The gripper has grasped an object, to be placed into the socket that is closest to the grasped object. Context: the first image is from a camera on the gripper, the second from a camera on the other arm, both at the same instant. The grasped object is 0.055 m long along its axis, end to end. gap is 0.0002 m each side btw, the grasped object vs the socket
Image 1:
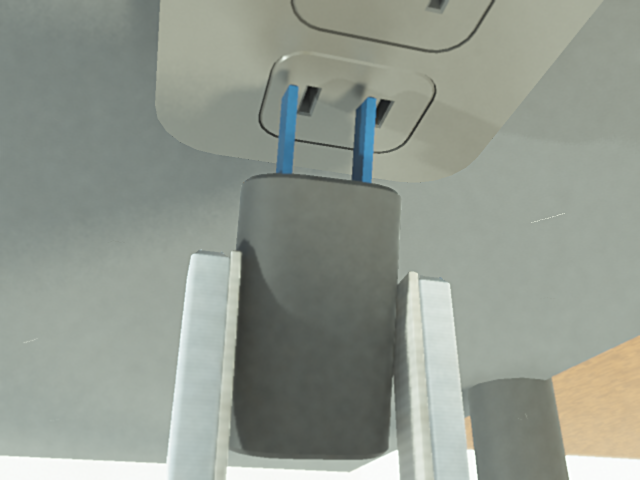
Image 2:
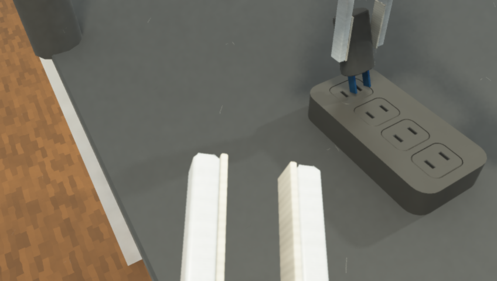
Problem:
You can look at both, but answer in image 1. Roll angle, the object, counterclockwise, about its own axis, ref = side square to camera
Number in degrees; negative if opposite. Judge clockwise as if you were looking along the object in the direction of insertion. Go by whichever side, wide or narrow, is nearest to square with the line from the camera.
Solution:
-13
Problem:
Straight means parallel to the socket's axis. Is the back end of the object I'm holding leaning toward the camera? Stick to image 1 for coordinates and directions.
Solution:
No.
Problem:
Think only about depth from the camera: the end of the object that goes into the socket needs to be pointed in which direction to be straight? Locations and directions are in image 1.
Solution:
Away from the camera
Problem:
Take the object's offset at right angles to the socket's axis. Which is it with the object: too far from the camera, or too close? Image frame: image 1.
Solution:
Too close to the camera, 6 mm.
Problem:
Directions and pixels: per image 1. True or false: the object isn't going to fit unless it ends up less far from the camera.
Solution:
False
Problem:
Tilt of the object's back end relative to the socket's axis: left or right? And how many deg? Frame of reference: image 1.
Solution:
Left, 5°
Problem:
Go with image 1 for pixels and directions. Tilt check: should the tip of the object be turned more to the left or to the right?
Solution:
left
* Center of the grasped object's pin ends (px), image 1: (328,96)
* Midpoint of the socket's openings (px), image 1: (344,107)
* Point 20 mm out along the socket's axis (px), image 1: (347,207)
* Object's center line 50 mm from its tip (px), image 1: (307,413)
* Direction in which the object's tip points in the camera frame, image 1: [0.07, -0.99, 0.13]
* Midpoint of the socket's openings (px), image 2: (351,90)
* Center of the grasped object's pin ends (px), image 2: (360,89)
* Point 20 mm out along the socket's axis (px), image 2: (355,68)
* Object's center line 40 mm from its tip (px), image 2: (353,35)
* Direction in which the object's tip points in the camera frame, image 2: [0.23, 0.86, 0.45]
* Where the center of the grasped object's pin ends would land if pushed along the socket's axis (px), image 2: (360,92)
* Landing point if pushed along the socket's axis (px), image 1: (328,85)
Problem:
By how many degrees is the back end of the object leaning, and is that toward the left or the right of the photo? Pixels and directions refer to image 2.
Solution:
17°, toward the left.
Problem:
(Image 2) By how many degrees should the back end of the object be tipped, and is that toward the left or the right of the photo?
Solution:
17°, toward the right.
